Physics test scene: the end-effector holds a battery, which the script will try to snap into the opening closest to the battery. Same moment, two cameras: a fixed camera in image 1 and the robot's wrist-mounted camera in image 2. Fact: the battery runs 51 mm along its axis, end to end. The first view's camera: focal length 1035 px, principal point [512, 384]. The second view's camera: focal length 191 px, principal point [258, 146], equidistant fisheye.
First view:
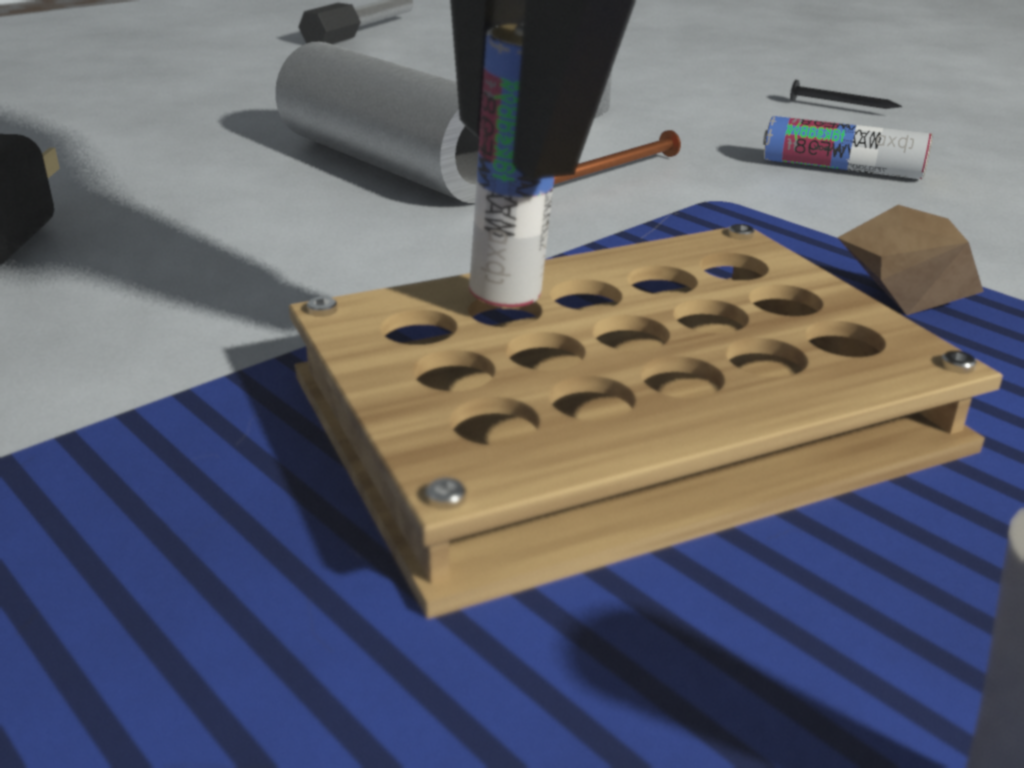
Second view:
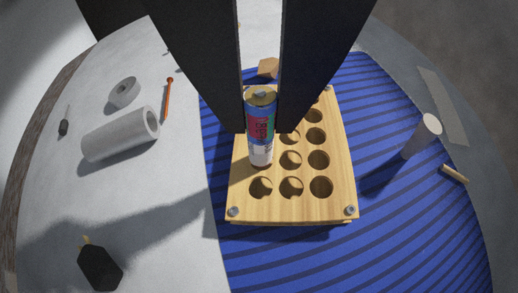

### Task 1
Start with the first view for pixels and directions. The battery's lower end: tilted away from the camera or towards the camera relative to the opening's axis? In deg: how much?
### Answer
3° away
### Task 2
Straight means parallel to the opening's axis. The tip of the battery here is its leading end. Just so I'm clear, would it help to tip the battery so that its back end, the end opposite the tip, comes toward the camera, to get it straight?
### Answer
No
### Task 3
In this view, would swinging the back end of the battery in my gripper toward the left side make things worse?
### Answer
No
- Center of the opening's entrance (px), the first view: [505, 310]
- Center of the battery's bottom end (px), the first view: [504, 290]
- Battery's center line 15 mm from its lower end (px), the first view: [511, 221]
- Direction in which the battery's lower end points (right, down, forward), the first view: [-0.09, 0.83, 0.56]
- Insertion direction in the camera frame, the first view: [-0.01, 0.86, 0.51]
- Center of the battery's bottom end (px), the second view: [260, 156]
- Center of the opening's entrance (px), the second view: [261, 160]
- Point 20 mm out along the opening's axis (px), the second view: [258, 143]
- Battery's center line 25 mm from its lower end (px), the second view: [260, 132]
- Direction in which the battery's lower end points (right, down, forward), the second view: [0.01, 0.55, 0.83]
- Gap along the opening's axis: 4 mm
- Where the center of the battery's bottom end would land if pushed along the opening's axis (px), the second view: [261, 160]
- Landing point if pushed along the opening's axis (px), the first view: [504, 309]
